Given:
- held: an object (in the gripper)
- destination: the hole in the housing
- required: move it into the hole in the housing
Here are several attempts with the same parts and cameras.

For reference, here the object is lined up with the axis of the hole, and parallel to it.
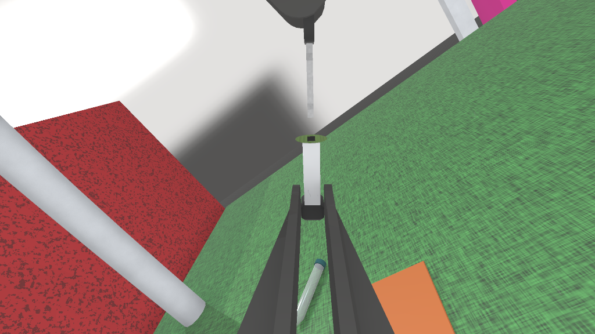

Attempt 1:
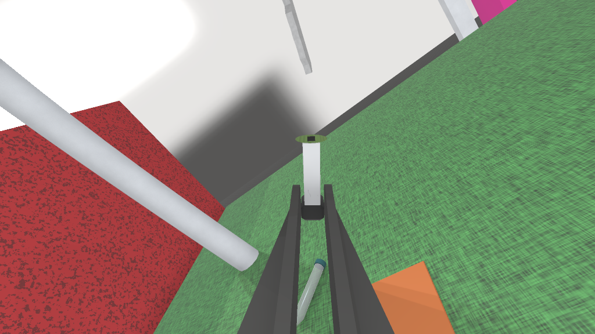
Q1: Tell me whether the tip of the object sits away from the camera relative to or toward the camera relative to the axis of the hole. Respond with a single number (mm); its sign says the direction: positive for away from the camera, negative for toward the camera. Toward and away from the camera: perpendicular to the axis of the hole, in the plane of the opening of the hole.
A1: 0

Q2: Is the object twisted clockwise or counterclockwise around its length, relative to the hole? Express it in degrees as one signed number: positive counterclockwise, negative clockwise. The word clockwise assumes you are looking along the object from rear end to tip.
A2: -12

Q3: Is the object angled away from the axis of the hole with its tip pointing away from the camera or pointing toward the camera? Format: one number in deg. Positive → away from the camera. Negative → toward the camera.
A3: 3

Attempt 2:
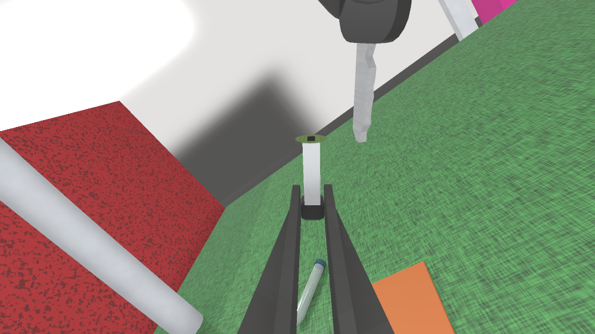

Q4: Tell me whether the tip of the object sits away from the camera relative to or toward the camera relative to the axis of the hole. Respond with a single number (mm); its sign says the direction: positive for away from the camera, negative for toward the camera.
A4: -27

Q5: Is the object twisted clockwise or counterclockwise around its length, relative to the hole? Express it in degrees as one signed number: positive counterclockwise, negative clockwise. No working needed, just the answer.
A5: 21

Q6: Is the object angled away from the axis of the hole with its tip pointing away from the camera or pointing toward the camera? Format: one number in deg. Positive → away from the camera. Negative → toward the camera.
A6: 5

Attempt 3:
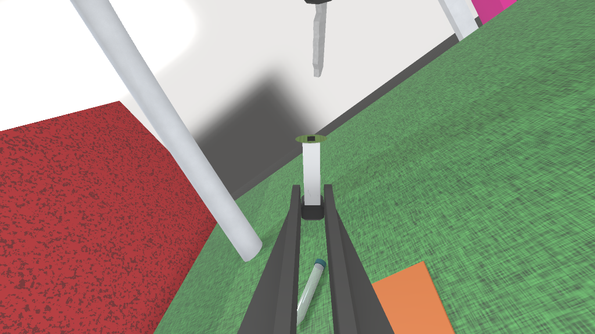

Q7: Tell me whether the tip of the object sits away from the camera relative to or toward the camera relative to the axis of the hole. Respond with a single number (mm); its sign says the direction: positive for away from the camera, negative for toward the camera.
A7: 11

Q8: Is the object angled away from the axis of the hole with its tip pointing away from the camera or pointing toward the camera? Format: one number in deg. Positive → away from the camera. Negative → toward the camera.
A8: 15

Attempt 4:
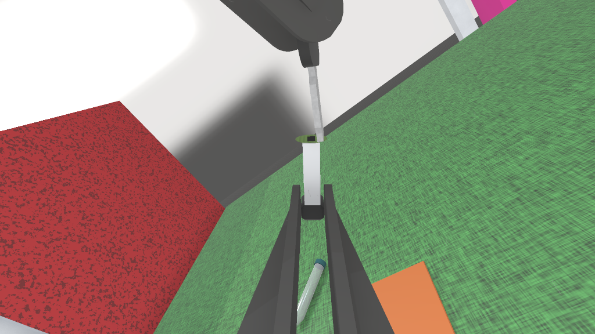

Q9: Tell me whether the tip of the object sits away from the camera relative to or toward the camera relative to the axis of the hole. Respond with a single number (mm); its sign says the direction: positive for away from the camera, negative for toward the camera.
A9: -8

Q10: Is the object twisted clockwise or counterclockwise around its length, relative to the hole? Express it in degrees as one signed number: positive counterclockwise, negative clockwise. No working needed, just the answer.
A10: -8

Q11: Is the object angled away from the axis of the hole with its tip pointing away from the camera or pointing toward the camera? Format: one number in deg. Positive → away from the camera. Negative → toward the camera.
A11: -1

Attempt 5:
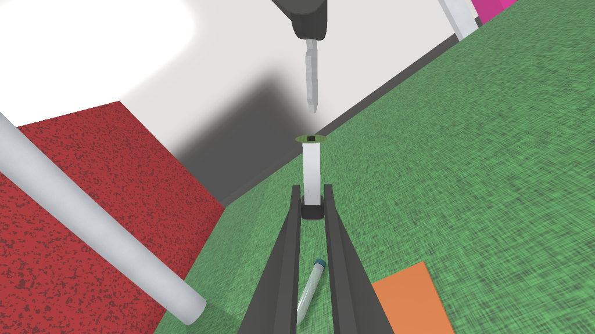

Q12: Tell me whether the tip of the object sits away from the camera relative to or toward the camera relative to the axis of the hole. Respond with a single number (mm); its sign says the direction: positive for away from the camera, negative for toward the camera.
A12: 1

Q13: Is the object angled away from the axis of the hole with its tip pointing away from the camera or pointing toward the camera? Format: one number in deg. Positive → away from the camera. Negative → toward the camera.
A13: -1

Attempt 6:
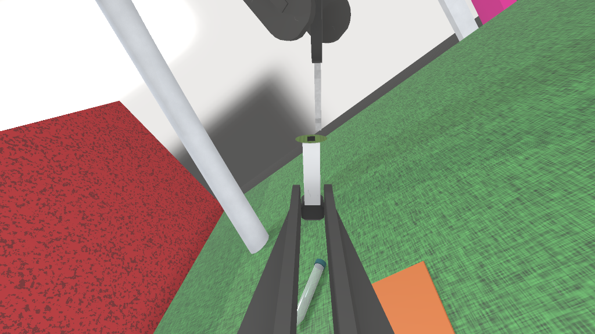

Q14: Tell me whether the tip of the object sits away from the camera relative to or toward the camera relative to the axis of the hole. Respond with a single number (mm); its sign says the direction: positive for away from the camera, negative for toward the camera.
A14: 2

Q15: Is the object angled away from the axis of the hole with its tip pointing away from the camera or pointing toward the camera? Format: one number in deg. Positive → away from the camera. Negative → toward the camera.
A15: 8
